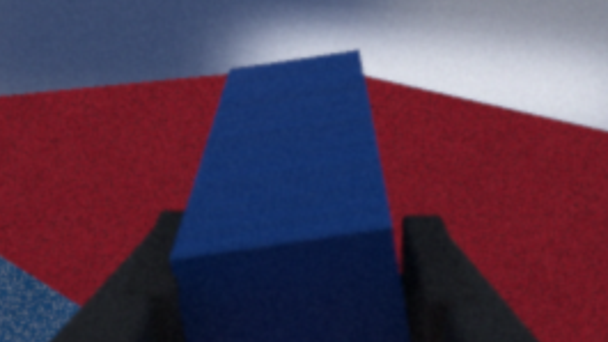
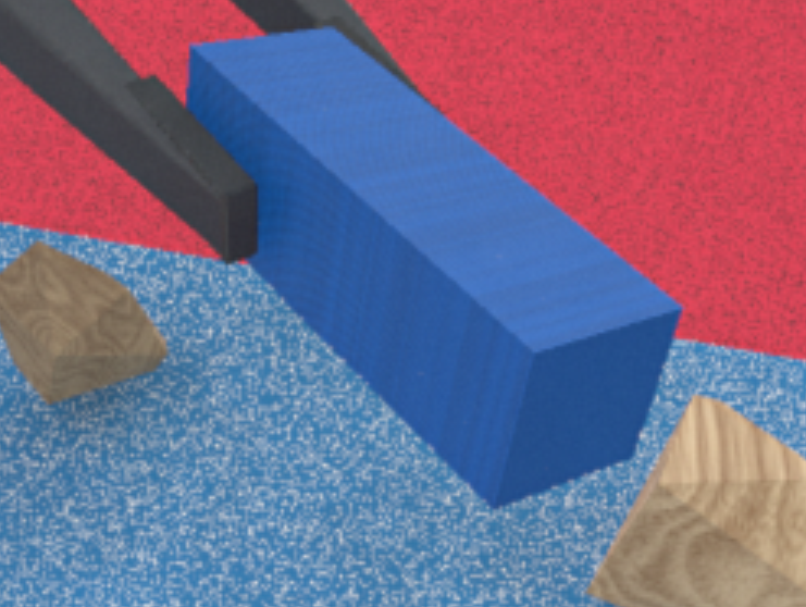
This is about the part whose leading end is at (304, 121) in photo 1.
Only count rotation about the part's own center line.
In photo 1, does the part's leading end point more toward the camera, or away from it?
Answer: Away

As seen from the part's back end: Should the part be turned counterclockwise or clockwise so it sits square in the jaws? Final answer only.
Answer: Clockwise
